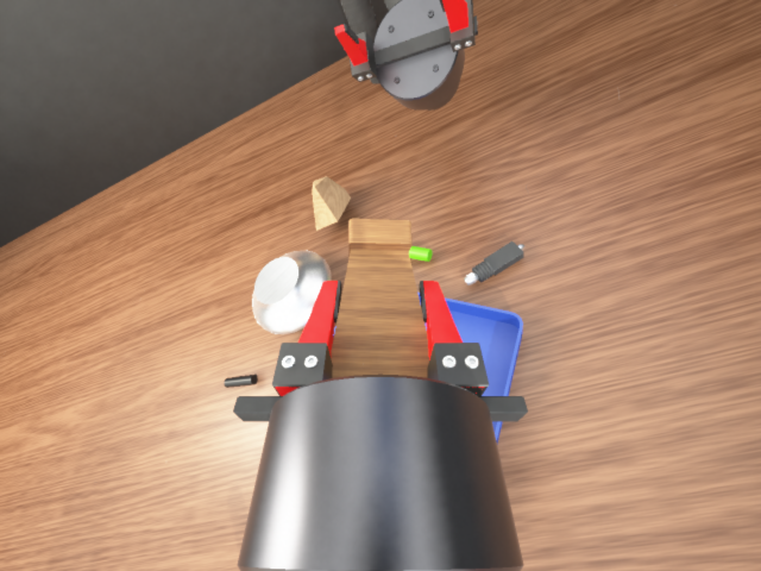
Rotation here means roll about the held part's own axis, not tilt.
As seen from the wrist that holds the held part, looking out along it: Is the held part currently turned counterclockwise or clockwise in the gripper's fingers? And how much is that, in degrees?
clockwise, 5°

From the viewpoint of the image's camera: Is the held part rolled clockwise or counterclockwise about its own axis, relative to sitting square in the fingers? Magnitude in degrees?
clockwise, 5°
